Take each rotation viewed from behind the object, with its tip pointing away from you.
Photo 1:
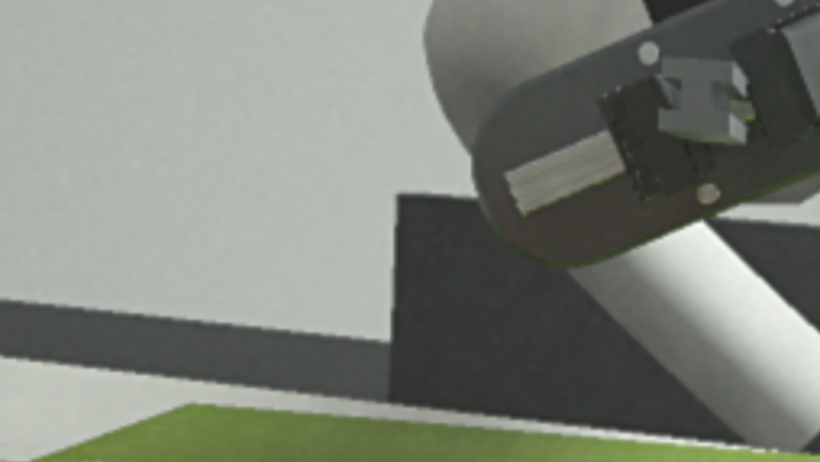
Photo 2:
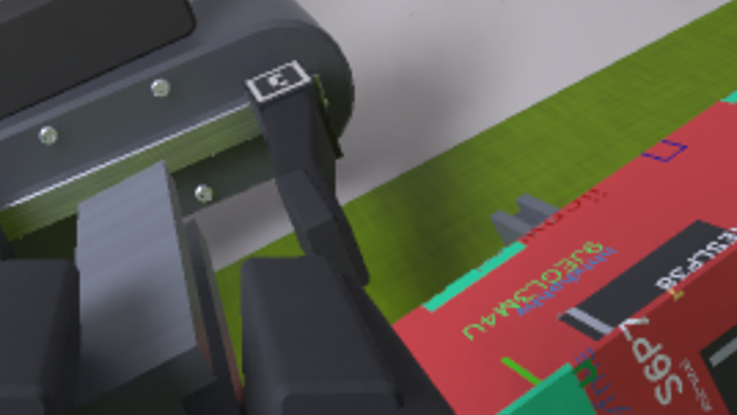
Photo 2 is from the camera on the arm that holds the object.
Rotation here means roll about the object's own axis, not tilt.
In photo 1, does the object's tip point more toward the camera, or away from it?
Toward
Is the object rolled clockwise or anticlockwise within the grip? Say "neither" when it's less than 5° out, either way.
Anticlockwise
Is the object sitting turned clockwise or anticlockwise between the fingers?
Anticlockwise
